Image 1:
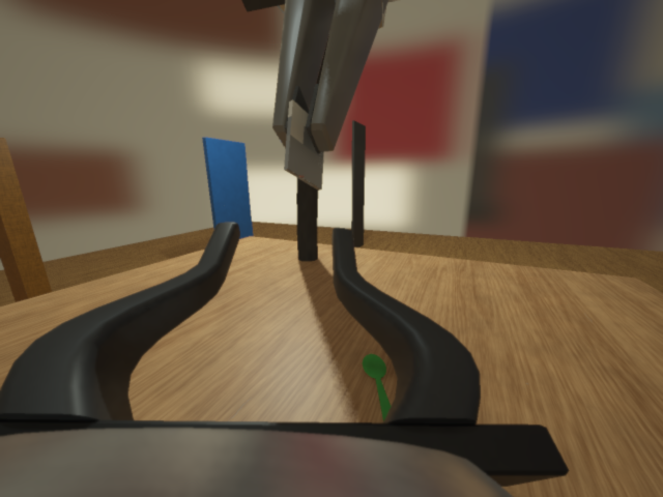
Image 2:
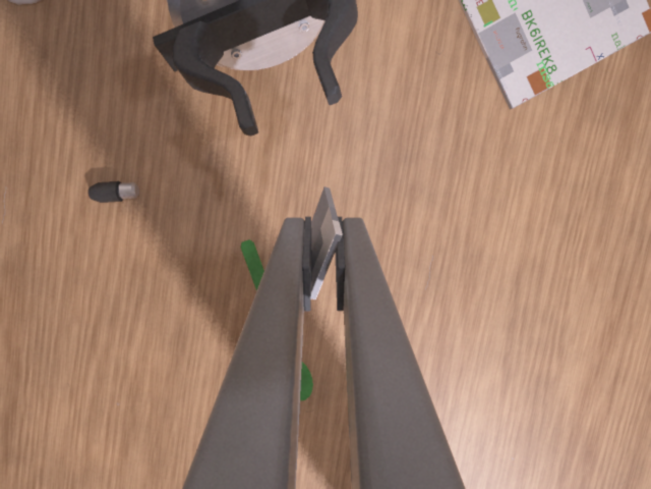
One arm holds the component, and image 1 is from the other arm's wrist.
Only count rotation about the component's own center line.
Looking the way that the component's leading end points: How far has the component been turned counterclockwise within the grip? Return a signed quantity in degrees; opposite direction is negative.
-19
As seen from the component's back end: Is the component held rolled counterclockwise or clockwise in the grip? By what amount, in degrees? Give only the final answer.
clockwise, 19°
